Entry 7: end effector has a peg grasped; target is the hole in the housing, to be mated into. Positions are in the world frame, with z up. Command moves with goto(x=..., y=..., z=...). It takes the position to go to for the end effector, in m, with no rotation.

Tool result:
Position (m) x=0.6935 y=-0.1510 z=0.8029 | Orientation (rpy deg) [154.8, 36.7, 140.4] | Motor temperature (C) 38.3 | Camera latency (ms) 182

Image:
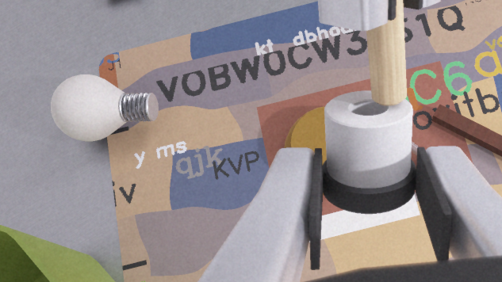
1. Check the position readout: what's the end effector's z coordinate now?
0.8029
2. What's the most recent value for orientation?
[154.8, 36.7, 140.4]
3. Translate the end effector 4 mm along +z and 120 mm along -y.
goto(x=0.6935, y=-0.2710, z=0.8069)
